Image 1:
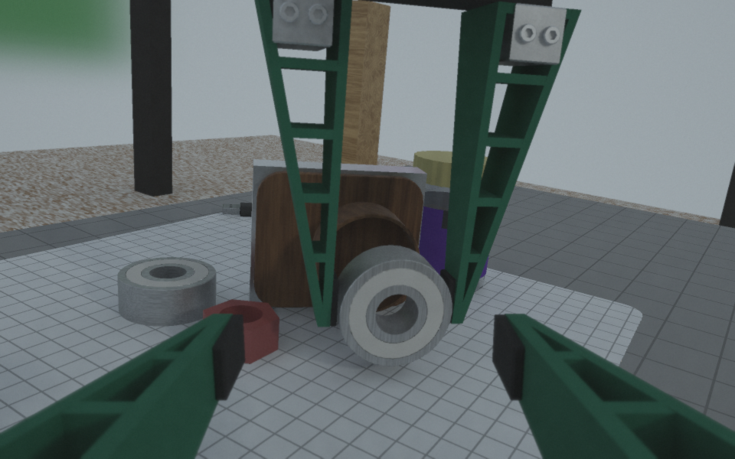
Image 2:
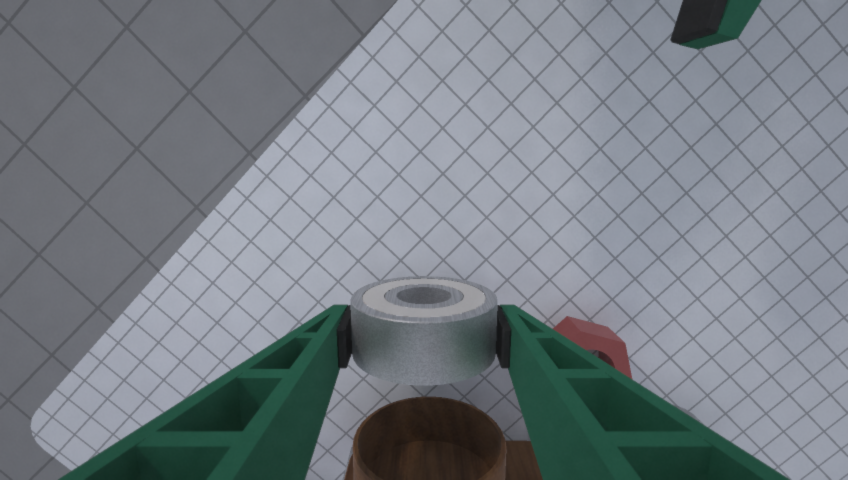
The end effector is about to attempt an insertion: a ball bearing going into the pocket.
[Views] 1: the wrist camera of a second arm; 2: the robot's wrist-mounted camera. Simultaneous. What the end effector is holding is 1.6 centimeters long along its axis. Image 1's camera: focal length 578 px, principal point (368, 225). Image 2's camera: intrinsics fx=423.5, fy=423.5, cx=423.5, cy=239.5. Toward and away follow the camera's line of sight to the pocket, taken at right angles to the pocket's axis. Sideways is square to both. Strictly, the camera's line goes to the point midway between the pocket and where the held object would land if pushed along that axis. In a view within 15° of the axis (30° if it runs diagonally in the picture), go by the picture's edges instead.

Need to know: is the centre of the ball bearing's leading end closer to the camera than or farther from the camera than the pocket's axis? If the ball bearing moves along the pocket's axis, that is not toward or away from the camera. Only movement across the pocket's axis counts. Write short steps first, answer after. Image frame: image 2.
Image 2: leading end at (423, 348), pocket at (429, 436)
Image 1: leading end at (386, 296), pocket at (369, 265)
Let g be the gap along the axis, d the offset away from image 2's camera, and s the offset to the right in image 2
s ≈ -1.6 mm
In image 2 it looks 22.7 mm out along the axis: 0.82 g + 0.58 d = 22.7
In image 1 it looks -0.3 mm across the axis (right is positive): -0.54 d - 0.84 s = -0.3
Solving: g = 25.5 mm, d = 3.0 mm
Answer: farther

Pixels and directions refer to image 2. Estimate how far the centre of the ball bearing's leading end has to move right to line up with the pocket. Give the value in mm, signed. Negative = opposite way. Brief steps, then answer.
Leading end at (423, 348), pocket at (429, 436)
Gap along the axis ≈ 25.7 mm
Pushed straight in, it lands at (423, 430)
Its miss has a component of 5.4 px left
Scale that way ≈ 3.43 px/mm
Offset = 5.4 / 3.43 = 1.6 mm
Answer: 1.6

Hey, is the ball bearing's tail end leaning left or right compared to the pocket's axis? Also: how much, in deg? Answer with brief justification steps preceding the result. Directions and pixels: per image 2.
Leading end at (423, 348)
10 mm back along its center line: (424, 315)
If it were straight, that would be at (424, 315)
The difference has a component of 0.0 px left
At about 3.57 px/mm, that's 0.0 / 3.57 = 0.0 mm
Its tail end leans asin(0.0 / 10) = 0° that way
Answer: 0 degrees
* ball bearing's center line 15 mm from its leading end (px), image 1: (396, 313)
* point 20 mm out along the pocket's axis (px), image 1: (379, 283)
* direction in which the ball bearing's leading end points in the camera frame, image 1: [-0.20, -0.28, 0.94]
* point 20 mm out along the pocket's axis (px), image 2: (429, 372)
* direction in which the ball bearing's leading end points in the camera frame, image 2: [0.00, 0.98, 0.18]
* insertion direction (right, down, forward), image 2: [0.00, 0.98, 0.18]
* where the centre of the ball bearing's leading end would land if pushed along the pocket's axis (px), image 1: (372, 272)

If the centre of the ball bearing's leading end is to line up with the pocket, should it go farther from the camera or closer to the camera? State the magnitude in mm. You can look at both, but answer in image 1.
closer, 3.4 mm

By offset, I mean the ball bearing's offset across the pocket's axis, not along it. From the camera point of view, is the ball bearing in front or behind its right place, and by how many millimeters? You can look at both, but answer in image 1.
Behind, 3.4 mm
